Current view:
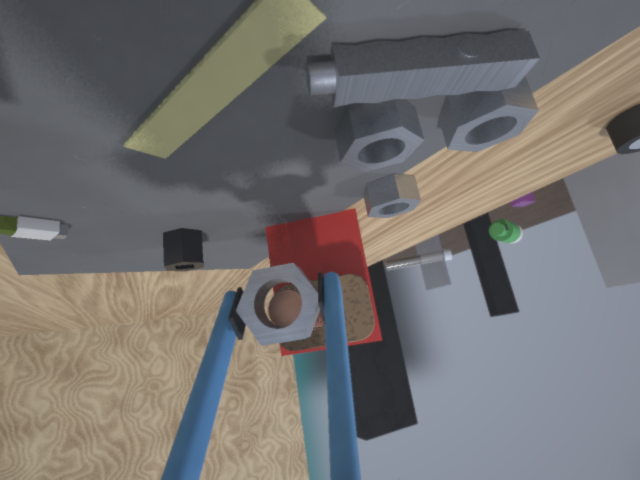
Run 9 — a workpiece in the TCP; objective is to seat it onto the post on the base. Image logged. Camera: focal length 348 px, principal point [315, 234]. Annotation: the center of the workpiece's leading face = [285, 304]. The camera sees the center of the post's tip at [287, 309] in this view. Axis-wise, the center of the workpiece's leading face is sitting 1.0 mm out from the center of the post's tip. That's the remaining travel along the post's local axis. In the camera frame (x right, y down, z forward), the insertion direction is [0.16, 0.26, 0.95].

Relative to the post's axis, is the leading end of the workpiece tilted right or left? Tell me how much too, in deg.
left, 2°

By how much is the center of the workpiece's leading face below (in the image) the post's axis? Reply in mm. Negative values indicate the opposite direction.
-2

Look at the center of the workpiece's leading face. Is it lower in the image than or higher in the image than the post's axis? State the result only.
higher

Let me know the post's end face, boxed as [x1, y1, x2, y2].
[268, 289, 305, 328]

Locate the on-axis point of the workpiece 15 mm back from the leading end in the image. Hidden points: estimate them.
[278, 303]

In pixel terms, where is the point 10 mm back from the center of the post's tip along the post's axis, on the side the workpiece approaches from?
[281, 307]

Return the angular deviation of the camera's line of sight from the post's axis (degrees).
14°

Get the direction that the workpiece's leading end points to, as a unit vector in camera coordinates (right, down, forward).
[0.13, 0.22, 0.97]

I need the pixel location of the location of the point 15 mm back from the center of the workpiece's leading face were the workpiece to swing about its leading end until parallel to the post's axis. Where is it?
[277, 302]

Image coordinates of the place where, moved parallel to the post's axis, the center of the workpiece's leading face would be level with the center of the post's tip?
[286, 304]
